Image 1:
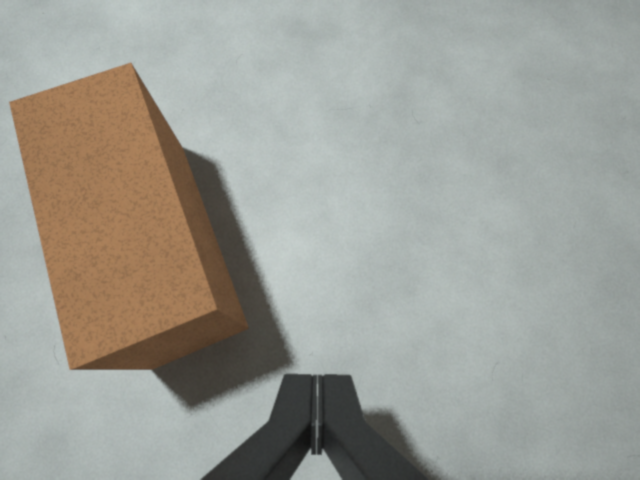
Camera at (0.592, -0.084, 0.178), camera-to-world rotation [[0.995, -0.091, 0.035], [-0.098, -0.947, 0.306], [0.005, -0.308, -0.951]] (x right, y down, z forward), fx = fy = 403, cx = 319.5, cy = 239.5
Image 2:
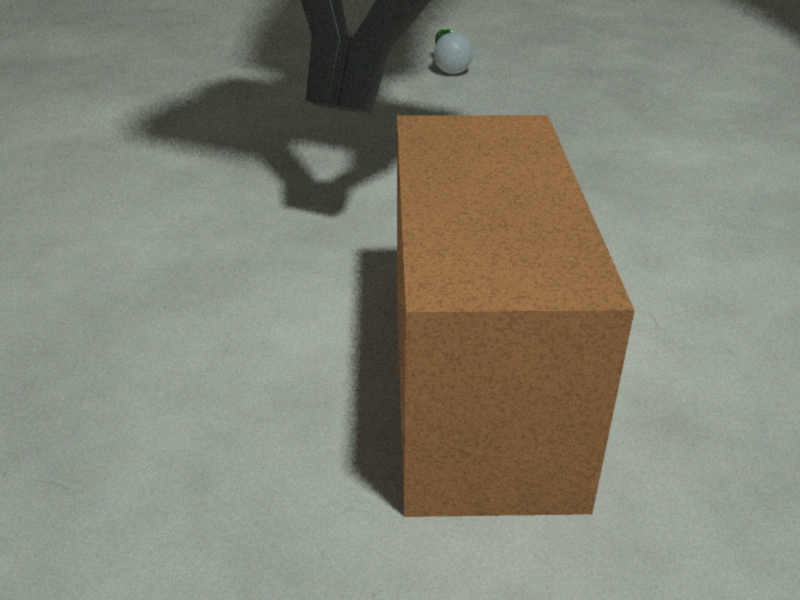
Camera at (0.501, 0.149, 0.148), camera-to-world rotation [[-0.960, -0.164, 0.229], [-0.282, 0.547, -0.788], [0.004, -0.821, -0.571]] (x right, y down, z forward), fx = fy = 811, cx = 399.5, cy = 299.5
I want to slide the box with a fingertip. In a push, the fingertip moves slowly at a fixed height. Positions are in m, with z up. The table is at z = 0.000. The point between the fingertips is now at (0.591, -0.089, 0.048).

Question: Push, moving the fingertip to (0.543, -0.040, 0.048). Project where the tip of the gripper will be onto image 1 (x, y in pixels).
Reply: (160, 247)

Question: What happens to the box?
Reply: It slides along with almost no turn.

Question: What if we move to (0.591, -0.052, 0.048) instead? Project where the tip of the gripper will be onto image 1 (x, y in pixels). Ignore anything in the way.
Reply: (306, 270)

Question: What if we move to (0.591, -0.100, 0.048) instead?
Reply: (321, 427)

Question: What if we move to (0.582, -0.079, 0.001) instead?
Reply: (292, 359)

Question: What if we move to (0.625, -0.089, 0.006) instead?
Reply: (399, 374)

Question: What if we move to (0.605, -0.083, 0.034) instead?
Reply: (354, 364)
